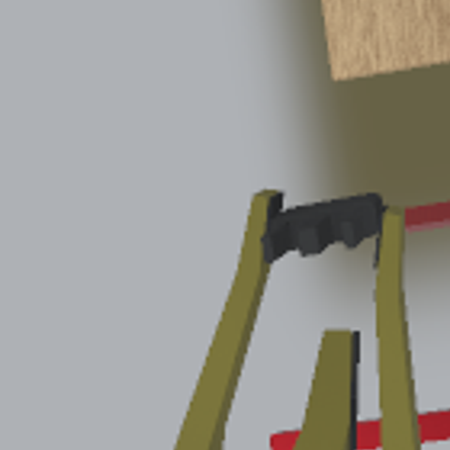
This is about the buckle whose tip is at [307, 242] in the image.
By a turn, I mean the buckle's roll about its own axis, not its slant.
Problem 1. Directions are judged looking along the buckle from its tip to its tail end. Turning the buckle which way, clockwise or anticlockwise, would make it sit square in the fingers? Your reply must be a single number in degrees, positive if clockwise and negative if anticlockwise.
18

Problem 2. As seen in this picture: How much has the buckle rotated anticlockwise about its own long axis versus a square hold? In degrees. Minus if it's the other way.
18

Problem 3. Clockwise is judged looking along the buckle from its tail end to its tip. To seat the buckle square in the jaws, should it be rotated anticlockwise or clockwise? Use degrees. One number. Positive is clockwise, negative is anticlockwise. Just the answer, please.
-18

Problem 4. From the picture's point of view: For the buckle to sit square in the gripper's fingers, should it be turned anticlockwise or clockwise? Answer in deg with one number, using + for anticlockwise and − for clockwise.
-18
